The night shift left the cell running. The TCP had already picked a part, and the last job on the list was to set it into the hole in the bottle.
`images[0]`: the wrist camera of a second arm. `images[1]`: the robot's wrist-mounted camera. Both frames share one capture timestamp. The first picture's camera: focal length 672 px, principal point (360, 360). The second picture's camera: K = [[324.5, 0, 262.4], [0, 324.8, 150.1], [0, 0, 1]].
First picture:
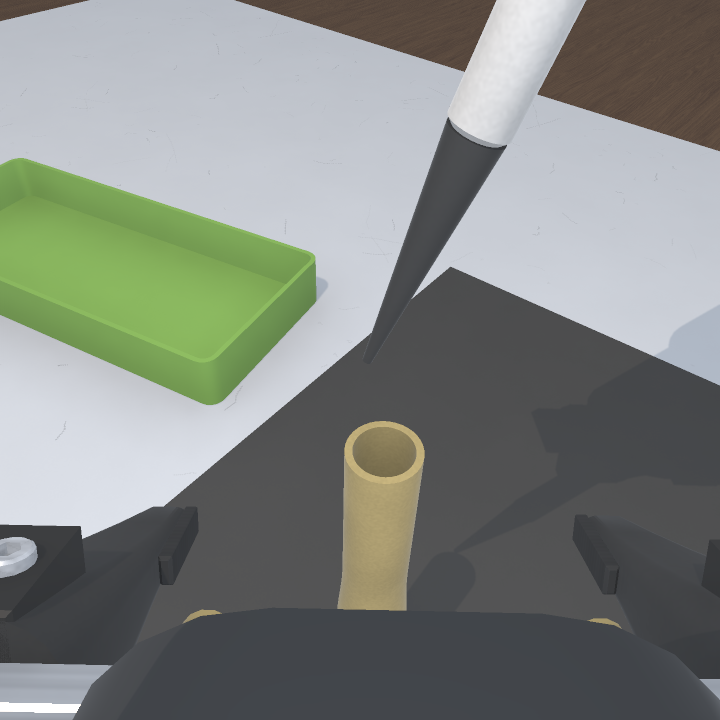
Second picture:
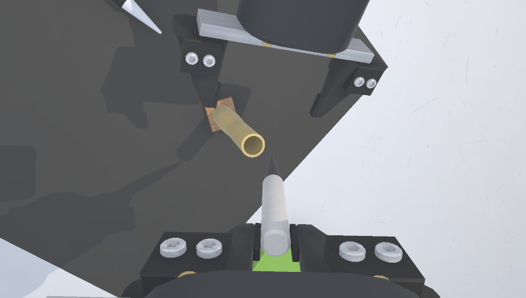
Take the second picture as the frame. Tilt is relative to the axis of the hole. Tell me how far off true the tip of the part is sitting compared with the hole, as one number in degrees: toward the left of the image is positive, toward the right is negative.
-18°
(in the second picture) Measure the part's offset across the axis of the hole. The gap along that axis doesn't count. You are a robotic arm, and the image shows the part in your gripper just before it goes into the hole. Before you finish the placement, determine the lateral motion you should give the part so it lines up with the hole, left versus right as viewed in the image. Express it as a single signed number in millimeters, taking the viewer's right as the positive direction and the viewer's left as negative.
-4 mm
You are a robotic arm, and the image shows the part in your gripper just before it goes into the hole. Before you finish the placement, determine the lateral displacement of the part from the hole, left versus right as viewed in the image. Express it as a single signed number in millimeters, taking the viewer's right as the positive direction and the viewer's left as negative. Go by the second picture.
+4 mm
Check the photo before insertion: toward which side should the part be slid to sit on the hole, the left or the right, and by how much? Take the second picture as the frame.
The left, 4 mm
